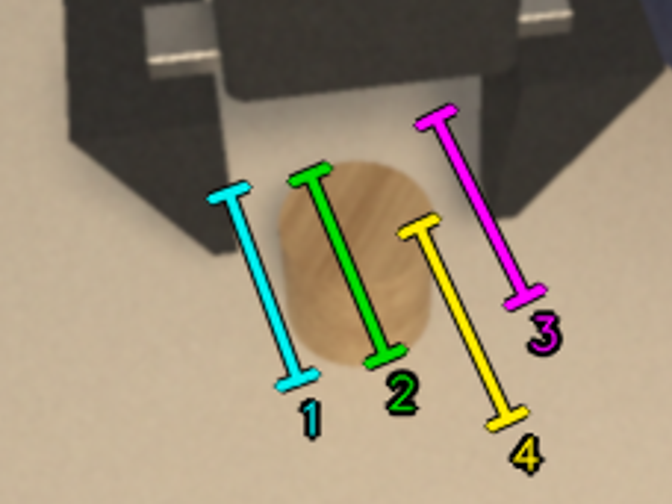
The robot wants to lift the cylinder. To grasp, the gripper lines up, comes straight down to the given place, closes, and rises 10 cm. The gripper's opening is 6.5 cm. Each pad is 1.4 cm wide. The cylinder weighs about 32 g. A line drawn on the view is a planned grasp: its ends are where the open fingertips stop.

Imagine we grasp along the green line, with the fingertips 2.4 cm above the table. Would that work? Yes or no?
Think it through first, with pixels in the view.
Open fingertips: (309, 174) and (385, 356)
Way in: clear.
The fingers overlap it by 1.6 cm from their tips.
Width at the pads: 4.1 cm
Once gripped, the pads press on it head-on.
Weight: about 32 g
Center of mass: (358, 265), 0.4 cm horizontally from the middle of where it's gripped
The pads can hold that.
Answer: Yes
